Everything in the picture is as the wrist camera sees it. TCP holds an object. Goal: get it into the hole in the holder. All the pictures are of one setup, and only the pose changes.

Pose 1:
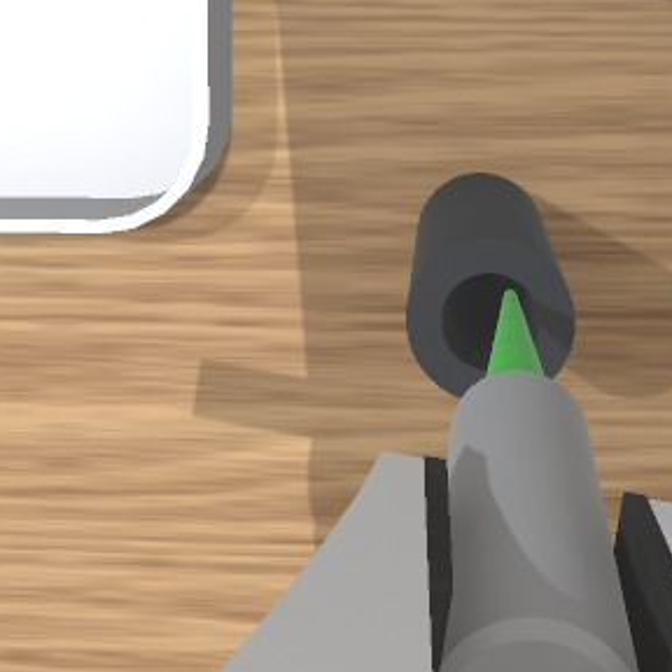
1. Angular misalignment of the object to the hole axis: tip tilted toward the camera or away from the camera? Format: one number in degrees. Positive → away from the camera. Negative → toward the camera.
-1
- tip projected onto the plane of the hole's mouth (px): [509, 293]

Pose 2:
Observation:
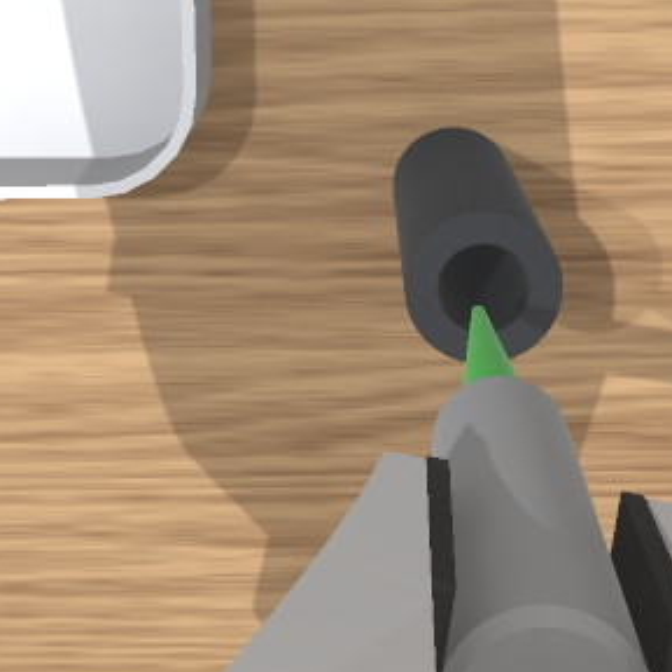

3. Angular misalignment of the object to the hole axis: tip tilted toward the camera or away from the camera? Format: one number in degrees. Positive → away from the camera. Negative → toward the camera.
7
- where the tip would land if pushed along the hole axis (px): [470, 282]

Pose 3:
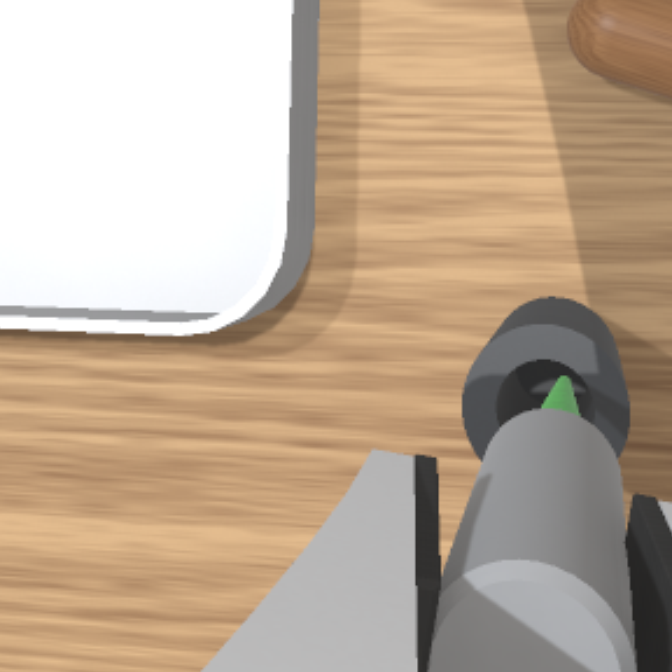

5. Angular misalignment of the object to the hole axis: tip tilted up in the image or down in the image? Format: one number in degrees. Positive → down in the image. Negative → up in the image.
-3
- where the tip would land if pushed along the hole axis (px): [564, 377]

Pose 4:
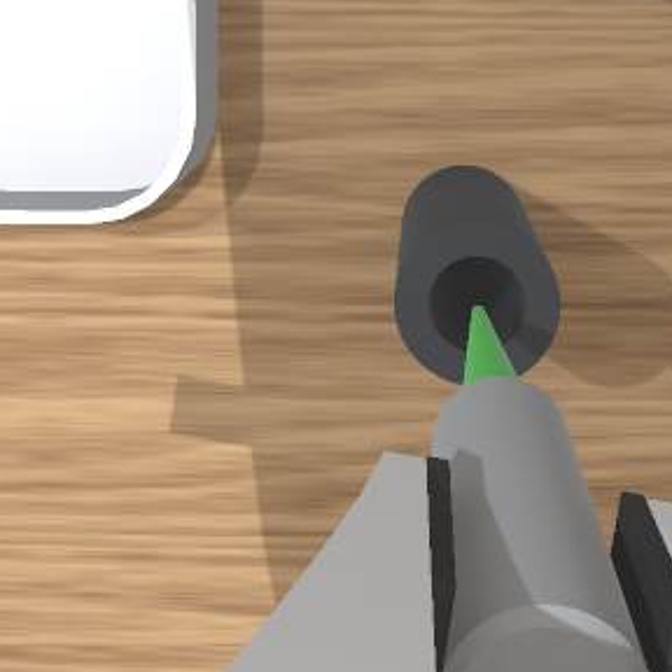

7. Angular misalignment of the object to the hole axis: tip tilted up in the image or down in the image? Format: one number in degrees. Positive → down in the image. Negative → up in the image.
0
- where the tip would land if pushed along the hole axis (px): [477, 304]
